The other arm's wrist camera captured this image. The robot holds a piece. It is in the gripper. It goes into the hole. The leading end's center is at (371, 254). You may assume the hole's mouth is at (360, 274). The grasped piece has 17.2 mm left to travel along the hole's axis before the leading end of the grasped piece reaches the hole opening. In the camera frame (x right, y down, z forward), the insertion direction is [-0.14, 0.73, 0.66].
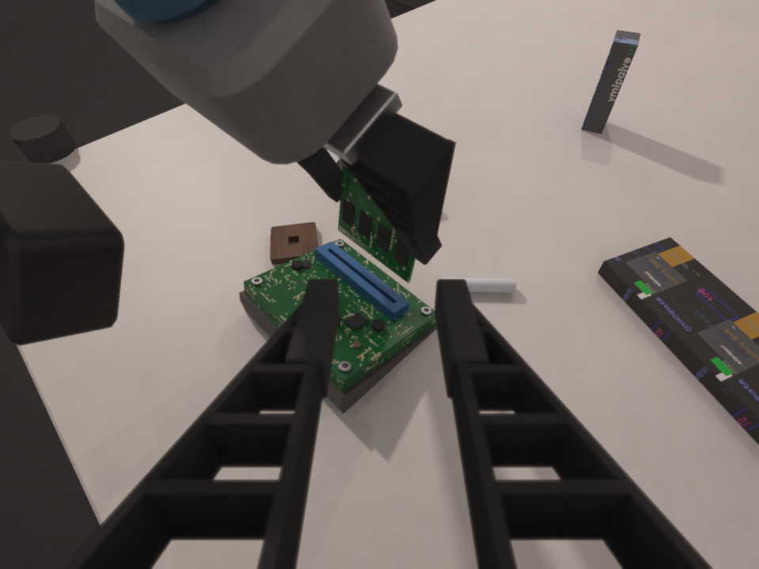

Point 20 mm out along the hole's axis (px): (363, 247)
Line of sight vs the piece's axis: 51.8 degrees
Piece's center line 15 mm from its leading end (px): (375, 233)
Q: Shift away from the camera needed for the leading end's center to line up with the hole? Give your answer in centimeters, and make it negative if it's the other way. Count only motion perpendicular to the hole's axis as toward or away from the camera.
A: +0.21
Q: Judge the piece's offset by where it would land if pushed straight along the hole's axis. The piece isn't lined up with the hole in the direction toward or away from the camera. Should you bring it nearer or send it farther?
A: Farther
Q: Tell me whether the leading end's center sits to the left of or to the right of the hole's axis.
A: Right
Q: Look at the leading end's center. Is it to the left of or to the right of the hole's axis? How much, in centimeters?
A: 0.51 cm right
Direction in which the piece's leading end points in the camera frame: [-0.14, 0.73, 0.66]
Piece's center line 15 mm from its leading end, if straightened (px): (375, 233)
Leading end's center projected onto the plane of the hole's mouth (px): (368, 277)
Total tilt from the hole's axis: 0.0 degrees
